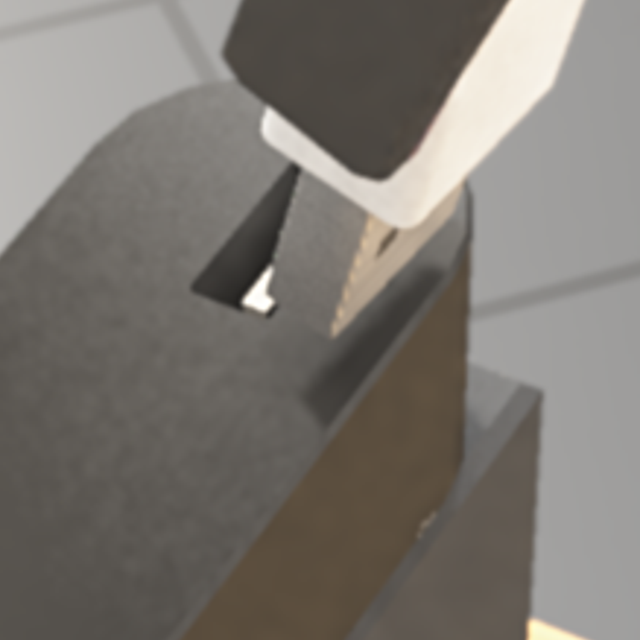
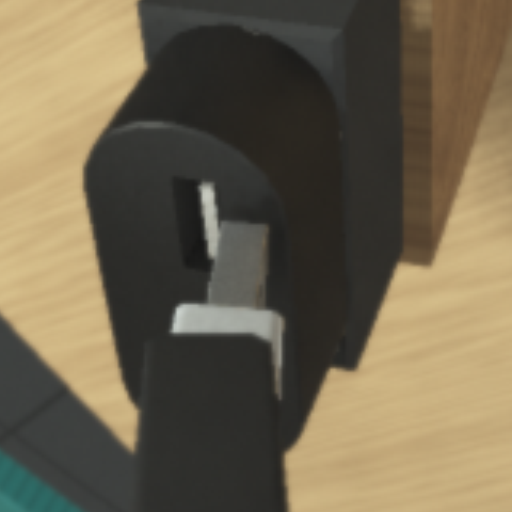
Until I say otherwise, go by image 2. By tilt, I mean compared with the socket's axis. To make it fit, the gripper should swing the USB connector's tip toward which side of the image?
Right
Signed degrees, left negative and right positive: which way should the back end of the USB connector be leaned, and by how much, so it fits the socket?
-13°
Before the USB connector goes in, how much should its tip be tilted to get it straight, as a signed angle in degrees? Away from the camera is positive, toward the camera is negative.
-5°
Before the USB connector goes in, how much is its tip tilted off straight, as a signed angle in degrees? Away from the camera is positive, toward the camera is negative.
+5°
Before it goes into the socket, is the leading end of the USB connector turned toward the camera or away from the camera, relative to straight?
away
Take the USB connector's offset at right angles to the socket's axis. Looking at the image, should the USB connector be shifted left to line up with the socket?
Yes
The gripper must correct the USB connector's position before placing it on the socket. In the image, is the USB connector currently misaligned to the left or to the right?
To the right
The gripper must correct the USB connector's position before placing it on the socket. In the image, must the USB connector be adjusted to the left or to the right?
To the left
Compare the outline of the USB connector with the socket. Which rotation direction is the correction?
Counterclockwise
